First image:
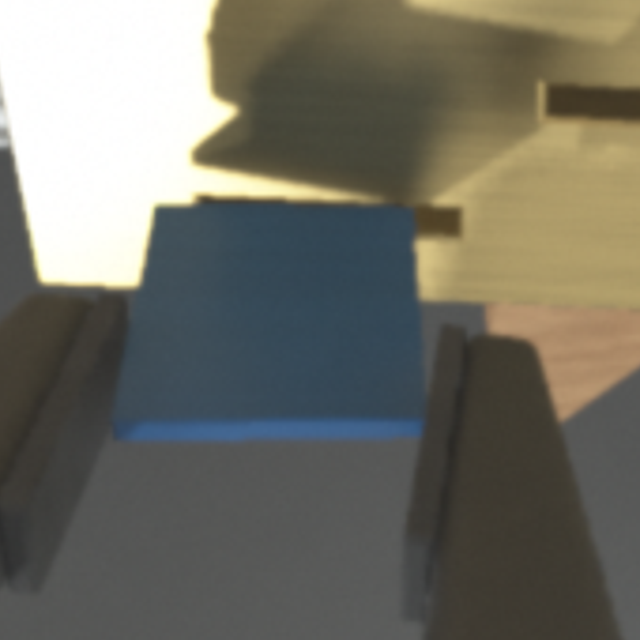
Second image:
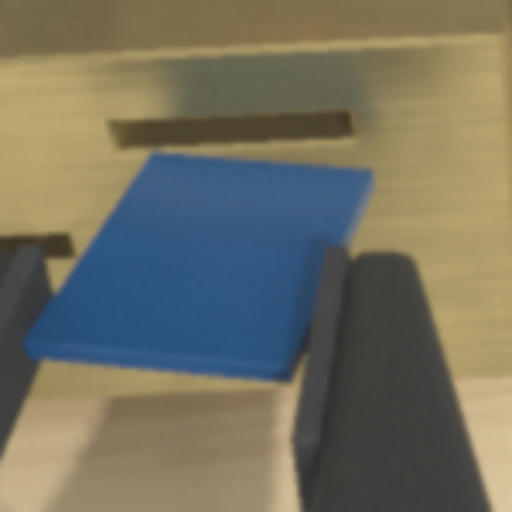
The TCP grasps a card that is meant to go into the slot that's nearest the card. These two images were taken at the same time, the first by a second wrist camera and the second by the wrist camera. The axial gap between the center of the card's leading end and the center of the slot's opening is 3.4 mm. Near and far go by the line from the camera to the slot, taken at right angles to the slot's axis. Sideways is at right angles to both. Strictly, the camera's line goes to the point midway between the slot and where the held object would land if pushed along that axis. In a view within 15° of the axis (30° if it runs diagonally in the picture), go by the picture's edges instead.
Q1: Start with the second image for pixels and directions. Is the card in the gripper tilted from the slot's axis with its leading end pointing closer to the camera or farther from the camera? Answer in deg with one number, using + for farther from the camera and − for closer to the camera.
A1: -3
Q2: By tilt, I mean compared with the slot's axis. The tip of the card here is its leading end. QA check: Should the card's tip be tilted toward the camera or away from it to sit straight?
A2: The tip should be tilted 3° away from the camera.
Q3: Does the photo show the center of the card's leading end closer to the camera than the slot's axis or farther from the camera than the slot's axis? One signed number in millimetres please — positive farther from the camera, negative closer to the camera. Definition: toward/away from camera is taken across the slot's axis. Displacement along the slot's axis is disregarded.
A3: 1
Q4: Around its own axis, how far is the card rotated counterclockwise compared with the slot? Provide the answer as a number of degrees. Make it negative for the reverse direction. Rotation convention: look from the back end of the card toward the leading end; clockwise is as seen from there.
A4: -3
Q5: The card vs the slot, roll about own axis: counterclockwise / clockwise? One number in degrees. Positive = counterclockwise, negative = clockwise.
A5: -3
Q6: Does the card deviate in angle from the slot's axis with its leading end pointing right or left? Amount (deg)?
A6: right, 8°
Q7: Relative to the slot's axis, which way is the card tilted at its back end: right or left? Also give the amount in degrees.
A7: left, 8°
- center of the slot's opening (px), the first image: [328, 217]
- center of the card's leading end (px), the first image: [285, 212]
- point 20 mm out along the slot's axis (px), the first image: [291, 339]
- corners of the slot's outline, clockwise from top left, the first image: [195, 195], [459, 209], [459, 239], [199, 226]
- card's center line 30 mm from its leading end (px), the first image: [274, 414]
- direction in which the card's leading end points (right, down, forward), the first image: [-0.17, -0.58, 0.79]
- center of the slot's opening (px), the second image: [232, 132]
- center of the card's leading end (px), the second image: [263, 168]
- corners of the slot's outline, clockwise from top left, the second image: [110, 123], [349, 112], [353, 140], [117, 151]
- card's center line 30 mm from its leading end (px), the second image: [164, 349]
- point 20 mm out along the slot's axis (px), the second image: [198, 240]
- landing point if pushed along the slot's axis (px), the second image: [268, 151]
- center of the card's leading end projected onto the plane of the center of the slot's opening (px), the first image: [292, 193]
